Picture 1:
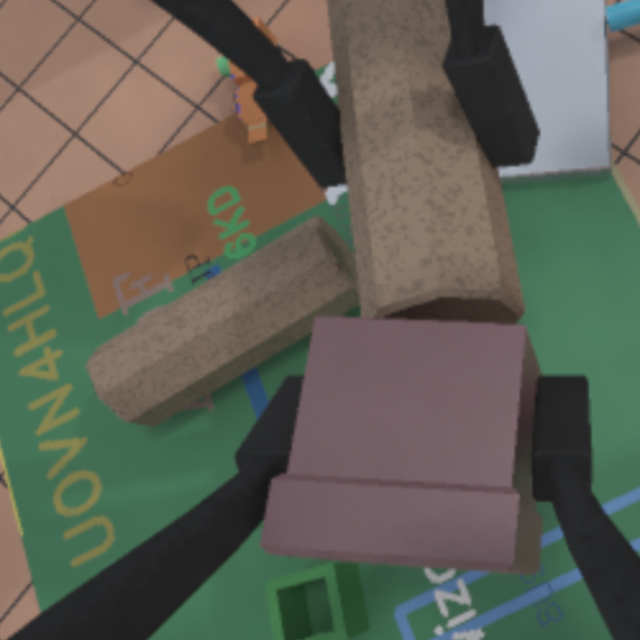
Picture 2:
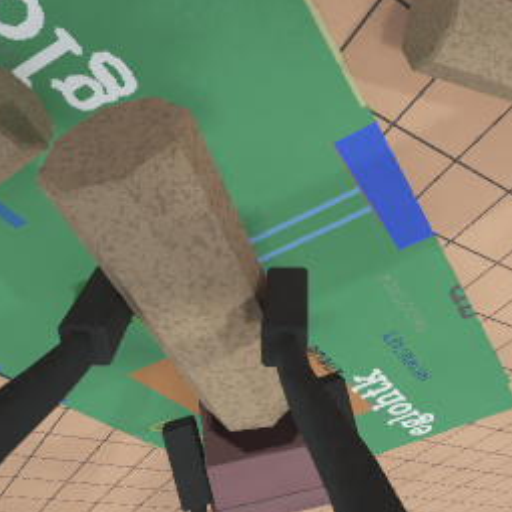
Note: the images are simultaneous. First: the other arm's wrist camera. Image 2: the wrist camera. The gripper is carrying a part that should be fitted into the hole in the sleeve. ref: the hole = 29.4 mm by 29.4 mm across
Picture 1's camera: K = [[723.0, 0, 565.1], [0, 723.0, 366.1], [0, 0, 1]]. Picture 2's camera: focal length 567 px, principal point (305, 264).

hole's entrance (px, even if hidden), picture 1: (443, 352)
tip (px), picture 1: (446, 329)
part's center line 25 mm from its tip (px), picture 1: (429, 215)
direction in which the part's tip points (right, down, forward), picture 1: [0.19, 0.93, -0.32]
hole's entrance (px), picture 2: (259, 400)
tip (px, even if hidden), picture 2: (256, 384)
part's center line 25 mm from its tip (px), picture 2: (225, 333)
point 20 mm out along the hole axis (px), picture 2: (256, 358)
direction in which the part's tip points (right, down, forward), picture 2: [0.25, 0.67, 0.70]
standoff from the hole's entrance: 5 mm
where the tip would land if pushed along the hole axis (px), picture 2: (257, 394)
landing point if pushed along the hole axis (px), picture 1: (443, 355)
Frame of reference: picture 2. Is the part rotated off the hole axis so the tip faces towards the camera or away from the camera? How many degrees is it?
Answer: 0°
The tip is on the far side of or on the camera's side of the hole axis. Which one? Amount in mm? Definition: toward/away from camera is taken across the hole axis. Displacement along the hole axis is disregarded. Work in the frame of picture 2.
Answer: 2 mm to the far side
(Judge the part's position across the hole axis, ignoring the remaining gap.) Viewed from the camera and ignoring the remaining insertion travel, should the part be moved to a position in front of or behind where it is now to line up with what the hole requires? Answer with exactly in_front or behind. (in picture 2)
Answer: in_front
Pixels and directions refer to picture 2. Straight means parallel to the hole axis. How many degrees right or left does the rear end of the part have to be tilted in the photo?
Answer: 15° right.
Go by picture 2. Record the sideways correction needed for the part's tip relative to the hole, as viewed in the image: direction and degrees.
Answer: Left, 15°
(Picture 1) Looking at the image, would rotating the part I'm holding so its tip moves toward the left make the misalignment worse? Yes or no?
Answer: No
